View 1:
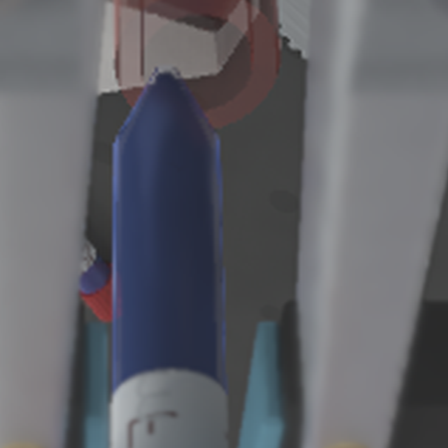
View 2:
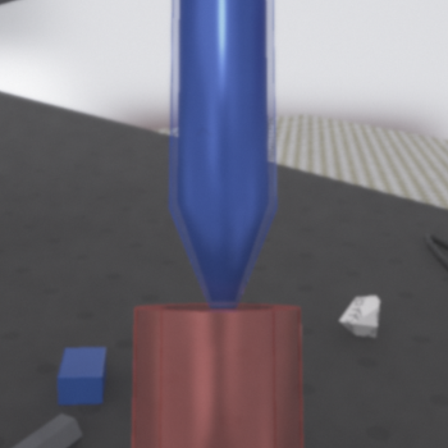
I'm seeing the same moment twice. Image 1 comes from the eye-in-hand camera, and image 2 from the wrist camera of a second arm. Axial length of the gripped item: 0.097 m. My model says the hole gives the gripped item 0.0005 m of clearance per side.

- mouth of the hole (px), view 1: (197, 65)
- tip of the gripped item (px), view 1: (166, 75)
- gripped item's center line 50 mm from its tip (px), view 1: (169, 419)
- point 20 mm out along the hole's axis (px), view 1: (199, 195)
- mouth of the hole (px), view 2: (217, 307)
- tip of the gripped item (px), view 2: (223, 307)
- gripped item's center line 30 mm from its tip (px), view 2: (222, 67)
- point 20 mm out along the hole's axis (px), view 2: (217, 150)
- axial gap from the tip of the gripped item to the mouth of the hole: 0 mm
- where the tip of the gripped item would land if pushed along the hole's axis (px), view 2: (223, 309)
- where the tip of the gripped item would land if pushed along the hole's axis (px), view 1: (166, 74)
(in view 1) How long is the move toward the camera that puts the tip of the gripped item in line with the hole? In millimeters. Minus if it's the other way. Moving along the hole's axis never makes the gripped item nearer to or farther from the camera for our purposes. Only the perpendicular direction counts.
+1
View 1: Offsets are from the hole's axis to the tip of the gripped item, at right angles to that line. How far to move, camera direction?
1 mm toward the camera.
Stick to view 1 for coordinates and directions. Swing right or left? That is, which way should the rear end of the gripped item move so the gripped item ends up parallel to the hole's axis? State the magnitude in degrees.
0.0°
